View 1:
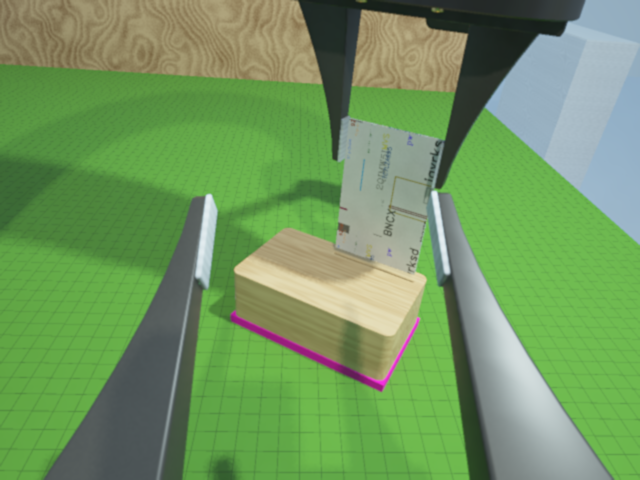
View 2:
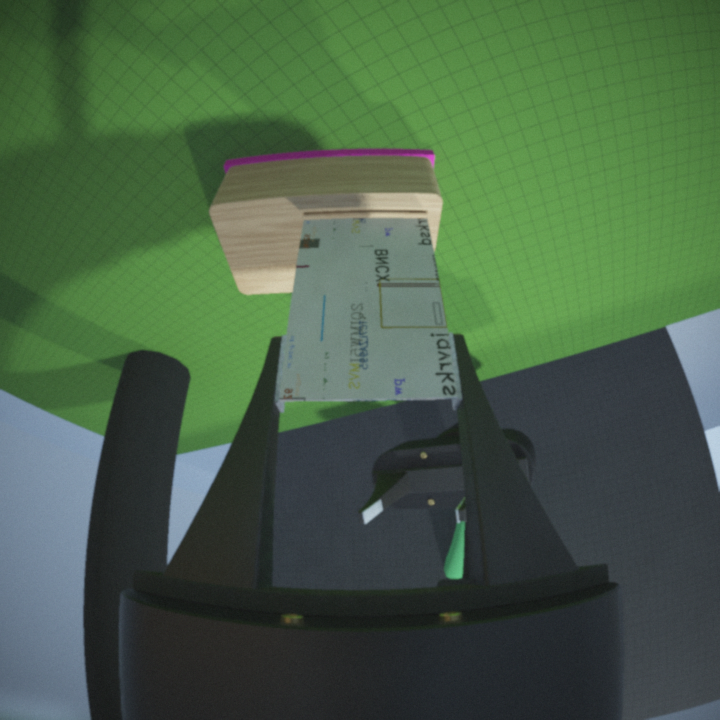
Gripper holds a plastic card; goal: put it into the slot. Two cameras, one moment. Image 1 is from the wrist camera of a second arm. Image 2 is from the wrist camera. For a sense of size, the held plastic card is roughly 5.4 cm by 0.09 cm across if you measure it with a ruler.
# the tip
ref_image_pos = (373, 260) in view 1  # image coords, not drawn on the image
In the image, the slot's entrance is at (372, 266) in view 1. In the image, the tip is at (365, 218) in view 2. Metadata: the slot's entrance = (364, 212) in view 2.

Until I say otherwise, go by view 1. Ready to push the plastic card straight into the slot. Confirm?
Yes. It's lined up and straight, so guide it straight in.
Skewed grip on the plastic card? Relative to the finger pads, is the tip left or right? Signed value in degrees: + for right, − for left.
0
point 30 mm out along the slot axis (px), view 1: (378, 226)
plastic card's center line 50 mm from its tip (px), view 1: (385, 189)
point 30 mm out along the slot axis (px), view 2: (365, 257)
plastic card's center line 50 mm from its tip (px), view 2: (366, 305)
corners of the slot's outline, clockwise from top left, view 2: (304, 213), (424, 211), (424, 213), (305, 215)
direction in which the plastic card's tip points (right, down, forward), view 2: [-0.01, -0.87, 0.49]
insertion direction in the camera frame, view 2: [-0.01, -0.87, 0.49]
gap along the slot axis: 5 mm
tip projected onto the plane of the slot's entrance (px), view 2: (365, 212)
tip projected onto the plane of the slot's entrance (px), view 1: (372, 266)
